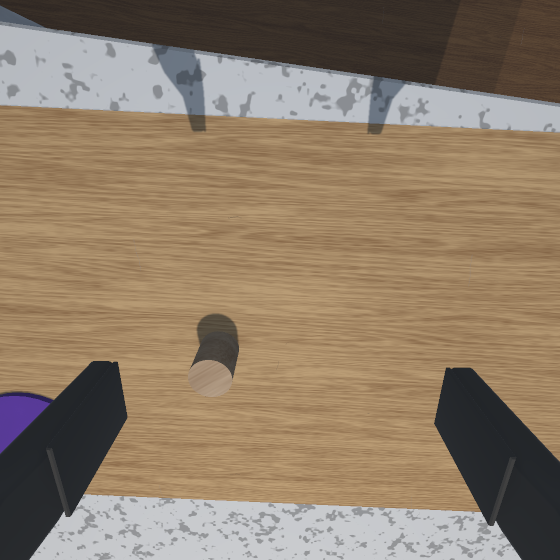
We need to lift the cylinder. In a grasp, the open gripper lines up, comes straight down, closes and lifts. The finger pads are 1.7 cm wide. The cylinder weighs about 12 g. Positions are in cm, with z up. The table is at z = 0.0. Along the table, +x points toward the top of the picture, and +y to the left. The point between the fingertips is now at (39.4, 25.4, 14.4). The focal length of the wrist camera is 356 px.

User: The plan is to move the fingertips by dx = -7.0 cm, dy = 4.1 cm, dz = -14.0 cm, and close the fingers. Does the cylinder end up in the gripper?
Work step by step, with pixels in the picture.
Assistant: Open fingertips: (167, 341) and (280, 343)
Their height above the table: 0.4 cm
Way in: clear.
The fingers overlap it by 3.1 cm from their tips.
Width at the pads: 2.6 cm
Once gripped, the pads press on it head-on.
Weight: about 12 g
Center of mass: (215, 362), 0.8 cm horizontally from the middle of where it's gripped
The pads can hold that.
Answer: Yes.
